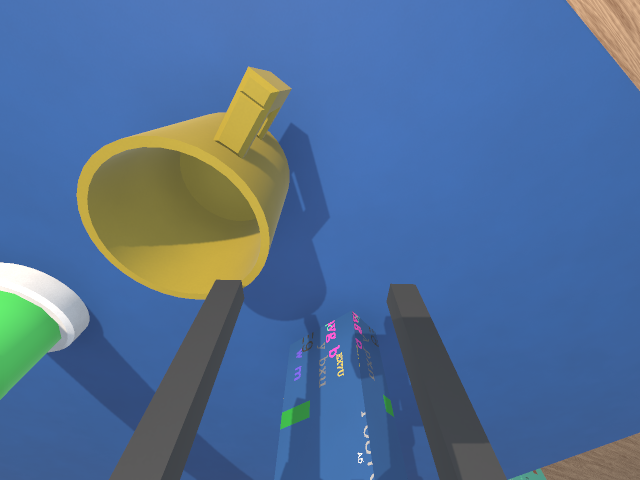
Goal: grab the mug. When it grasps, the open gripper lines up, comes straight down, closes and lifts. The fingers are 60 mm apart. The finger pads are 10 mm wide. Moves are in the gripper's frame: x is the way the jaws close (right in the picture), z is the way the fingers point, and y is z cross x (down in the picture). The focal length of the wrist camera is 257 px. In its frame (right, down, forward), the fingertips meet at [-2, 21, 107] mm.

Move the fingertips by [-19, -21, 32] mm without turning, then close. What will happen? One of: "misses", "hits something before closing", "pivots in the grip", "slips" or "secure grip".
secure grip

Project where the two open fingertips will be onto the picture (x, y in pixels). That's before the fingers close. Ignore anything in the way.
[215, 208] and [341, 211]

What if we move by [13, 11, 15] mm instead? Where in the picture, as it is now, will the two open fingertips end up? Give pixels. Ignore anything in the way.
[281, 286] and [404, 288]

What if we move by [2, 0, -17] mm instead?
[237, 320] and [404, 324]
